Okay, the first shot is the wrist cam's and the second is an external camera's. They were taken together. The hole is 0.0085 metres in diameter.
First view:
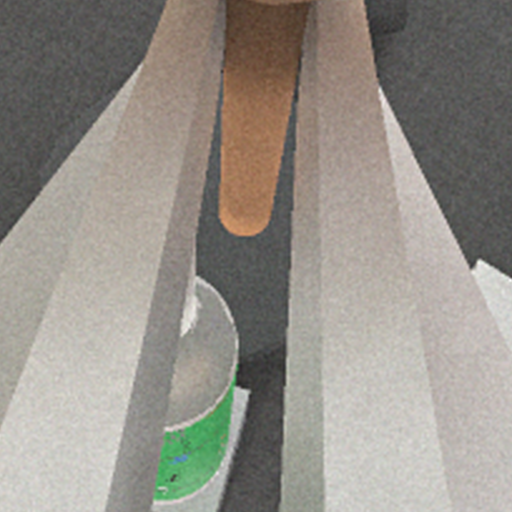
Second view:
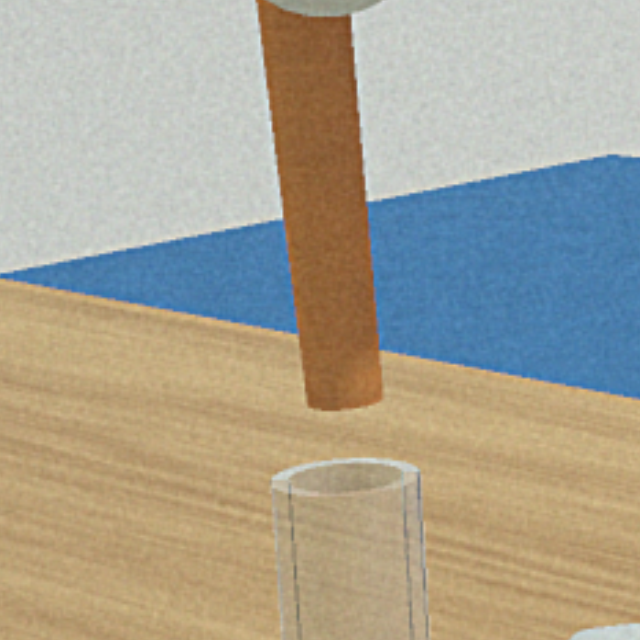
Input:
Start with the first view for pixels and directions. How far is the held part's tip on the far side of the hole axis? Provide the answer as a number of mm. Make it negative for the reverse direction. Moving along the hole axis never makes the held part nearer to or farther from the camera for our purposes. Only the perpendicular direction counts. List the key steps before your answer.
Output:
The first view: tip at [245, 212], hole at [148, 213]
The second view: tip at [345, 401], hole at [345, 477]
Let g be the gap along the axis, d the offset away from the first view's camera, and s the offset to the right in the first view
s ≈ 11.1 mm
In the first view it looks -0.8 mm out along the axis: 0.41 g + 0.91 d - 0.09 s = -0.8
In the second view it looks 5.8 mm out along the axis: 0.97 g - 0.02 d + 0.25 s = 5.8
Solving: g = 3.1 mm, d = -1.2 mm
Answer: -1.2
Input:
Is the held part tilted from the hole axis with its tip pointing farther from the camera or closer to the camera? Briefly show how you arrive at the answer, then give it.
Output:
If it were straight, the held part would be seen about 24° from end-on
It's seen about 27° from end-on
Its upper end leans 27 - 24 = 3° farther from the camera, so its tip points closer to the camera
Answer: closer
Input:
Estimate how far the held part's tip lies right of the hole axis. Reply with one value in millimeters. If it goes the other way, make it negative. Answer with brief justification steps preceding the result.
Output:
Tip at [245, 212], hole at [148, 213]
Gap along the axis ≈ 3.1 mm
Pushed straight in, it lands at [243, 223]
Its miss has a component of 95.2 px right
Scale that way ≈ 8.56 px/mm
Offset = 95.2 / 8.56 = 11.1 mm
Answer: 11.1
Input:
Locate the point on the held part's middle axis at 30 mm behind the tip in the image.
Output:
[260, 68]
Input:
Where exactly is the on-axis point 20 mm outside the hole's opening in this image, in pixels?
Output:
[143, 133]
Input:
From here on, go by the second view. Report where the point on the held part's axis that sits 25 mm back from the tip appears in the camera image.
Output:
[311, 79]
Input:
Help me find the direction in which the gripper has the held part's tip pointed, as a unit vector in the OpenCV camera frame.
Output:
[0.06, 0.97, 0.25]
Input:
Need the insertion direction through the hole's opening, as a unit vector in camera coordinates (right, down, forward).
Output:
[0.02, 0.97, 0.25]
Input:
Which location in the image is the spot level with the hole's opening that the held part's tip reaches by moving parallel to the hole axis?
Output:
[348, 440]
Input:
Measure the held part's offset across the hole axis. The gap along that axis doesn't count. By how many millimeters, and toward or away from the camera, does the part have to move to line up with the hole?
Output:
11.2 mm toward the camera.
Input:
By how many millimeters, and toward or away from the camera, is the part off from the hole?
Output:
11.2 mm away from the camera.
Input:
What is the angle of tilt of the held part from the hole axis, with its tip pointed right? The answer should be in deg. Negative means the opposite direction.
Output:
2
